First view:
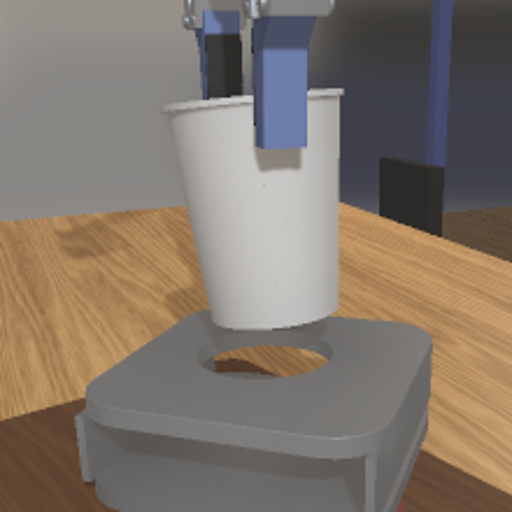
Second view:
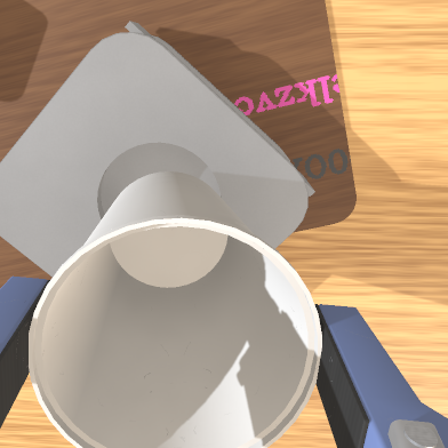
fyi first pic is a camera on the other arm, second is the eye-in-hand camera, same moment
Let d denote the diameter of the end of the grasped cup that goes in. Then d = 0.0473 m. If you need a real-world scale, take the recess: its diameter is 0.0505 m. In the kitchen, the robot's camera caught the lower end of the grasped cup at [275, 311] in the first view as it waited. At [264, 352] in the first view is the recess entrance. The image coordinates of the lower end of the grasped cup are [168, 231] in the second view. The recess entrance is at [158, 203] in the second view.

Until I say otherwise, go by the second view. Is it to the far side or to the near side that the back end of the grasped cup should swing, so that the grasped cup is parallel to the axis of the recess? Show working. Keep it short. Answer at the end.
If it were straight, the grasped cup would be seen about 24° from end-on
It's seen about 21° from end-on
Its back end leans 24 - 21 = 3° to the near side, so its tip points to the far side
Final answer: Far side

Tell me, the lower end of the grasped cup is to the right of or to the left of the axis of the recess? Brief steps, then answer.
Tip at [168, 231], recess at [158, 203]
Gap along the axis ≈ 13.6 mm
Pushed straight in, it lands at [170, 218]
Its miss has a component of 15.0 px right
Scale that way ≈ 2.46 px/mm
Offset = 15.0 / 2.46 = 6.1 mm
Final answer: Right

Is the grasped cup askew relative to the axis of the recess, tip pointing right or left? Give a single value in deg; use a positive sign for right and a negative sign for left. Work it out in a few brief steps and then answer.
Tip at [168, 231]
50 mm back along its center line: [172, 296]
If it were straight, that would be at [155, 305]
The difference has a component of 14.7 px right
At about 3.65 px/mm, that's 14.7 / 3.65 = 4.0 mm
Its back end leans asin(4.0 / 50) = 5° that way, so its tip points left
Final answer: -5

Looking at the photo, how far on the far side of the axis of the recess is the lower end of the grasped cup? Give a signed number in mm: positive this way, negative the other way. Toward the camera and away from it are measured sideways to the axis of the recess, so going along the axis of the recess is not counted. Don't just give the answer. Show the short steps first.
The second view: tip at [168, 231], recess at [158, 203]
The first view: tip at [275, 311], recess at [264, 352]
Let g be the gap along the axis, d the offset away from the second view's camera, and s the offset to the right in the second view
s ≈ 6.1 mm
In the second view it looks 9.5 mm out along the axis: 0.35 g + 0.93 d - 0.04 s = 9.5
In the first view it looks 15.1 mm out along the axis: 0.93 g + 0.05 d + 0.36 s = 15.1
Solving: g = 13.6 mm, d = 5.4 mm
Final answer: 5.4
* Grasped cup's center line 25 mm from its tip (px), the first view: [268, 245]
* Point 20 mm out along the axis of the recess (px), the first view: [263, 300]
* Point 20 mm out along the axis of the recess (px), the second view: [153, 222]
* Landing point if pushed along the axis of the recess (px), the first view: [276, 345]

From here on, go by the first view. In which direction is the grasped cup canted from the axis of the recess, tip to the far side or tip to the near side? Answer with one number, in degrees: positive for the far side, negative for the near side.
-4
